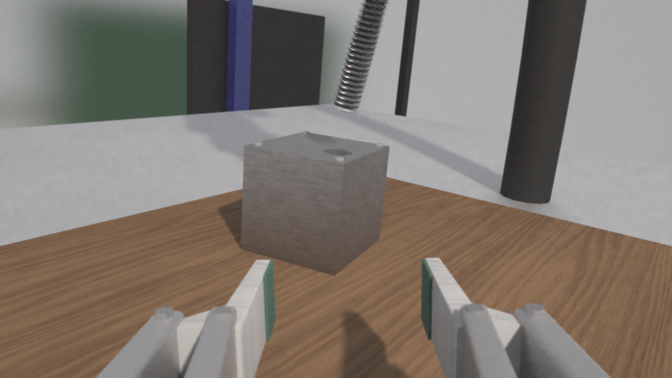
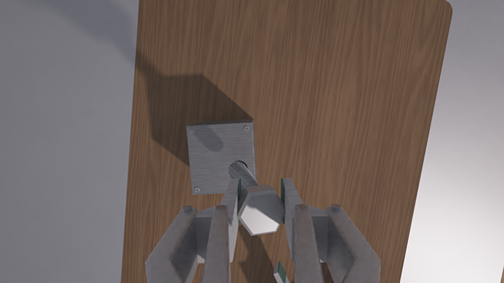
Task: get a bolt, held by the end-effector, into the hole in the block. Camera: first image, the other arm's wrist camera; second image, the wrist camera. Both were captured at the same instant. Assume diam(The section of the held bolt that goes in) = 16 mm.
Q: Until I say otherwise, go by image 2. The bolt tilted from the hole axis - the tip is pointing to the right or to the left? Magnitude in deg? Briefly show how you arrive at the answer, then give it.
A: Tip at (236, 169)
50 mm back along its center line: (246, 186)
If it were straight, that would be at (231, 185)
The difference has a component of 15.4 px to the right
At about 1.39 px/mm, that's 15.4 / 1.39 = 11.1 mm
Its rear end leans asin(11.1 / 50) = 13° that way, so its tip points to the left
Answer: left, 13°

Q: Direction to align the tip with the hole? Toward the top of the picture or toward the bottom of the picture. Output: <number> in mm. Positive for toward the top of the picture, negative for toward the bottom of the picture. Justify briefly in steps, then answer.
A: Tip at (236, 169), hole at (239, 169)
Gap along the axis ≈ 24.3 mm
Pushed straight in, it lands at (238, 164)
Its miss has a component of 5.0 px toward the top of the picture
Scale that way ≈ 1.0 px/mm
Offset = 5.0 / 1.0 = 5.0 mm
Answer: -5.0
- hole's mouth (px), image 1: (337, 152)
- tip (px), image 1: (345, 109)
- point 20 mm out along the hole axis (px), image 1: (340, 117)
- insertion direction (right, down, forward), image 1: [-0.08, 0.96, 0.27]
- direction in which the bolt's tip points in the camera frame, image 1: [-0.26, 0.89, 0.38]
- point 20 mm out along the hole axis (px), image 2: (237, 174)
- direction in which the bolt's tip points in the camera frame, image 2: [-0.20, -0.14, 0.97]
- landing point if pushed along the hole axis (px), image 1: (341, 150)

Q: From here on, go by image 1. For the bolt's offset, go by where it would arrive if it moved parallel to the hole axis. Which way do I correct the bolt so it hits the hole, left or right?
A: left

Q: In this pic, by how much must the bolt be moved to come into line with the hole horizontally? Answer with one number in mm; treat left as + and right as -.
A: +2.2 mm

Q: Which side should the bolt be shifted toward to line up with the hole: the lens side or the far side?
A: the lens side

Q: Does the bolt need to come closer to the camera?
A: Yes.
